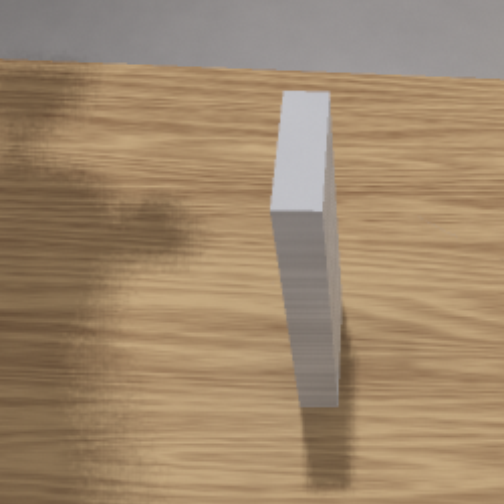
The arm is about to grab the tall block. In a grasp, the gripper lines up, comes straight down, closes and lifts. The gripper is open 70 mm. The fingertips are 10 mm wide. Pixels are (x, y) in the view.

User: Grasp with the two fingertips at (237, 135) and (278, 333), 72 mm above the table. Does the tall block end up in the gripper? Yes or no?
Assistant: No
